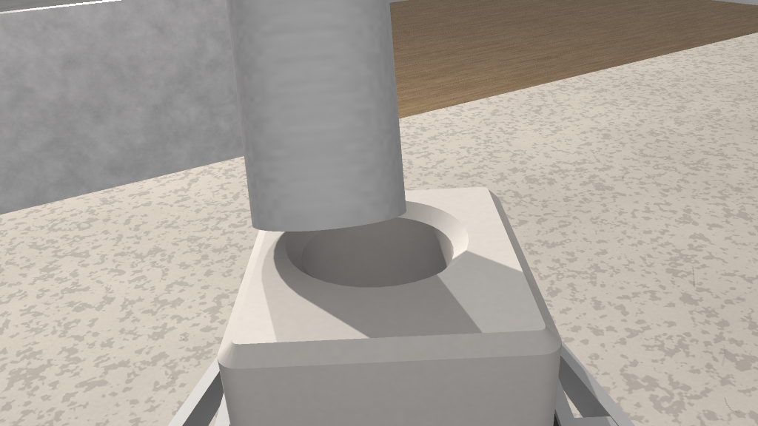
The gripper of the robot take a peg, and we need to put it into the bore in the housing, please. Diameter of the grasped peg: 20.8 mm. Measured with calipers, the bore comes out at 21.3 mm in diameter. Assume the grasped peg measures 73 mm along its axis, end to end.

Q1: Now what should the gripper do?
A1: Tilt the peg's rear end 17.9° towards the camera, pivoting on its tip. Move the peg 6.2 mm right. Then guide it straight in.
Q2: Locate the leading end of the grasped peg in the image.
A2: [329, 217]
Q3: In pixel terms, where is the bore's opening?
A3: [376, 237]
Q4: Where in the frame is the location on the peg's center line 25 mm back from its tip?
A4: [311, 27]
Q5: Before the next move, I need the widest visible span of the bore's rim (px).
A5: 154 px
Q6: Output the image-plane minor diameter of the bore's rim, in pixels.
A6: 73 px
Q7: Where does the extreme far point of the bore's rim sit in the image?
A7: [372, 205]
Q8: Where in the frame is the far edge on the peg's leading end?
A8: [332, 207]
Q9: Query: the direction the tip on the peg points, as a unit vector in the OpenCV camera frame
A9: [0.09, 0.99, 0.14]
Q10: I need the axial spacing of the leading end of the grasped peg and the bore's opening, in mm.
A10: 3.9 mm
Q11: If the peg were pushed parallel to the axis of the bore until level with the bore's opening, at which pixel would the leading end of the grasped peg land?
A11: [332, 242]
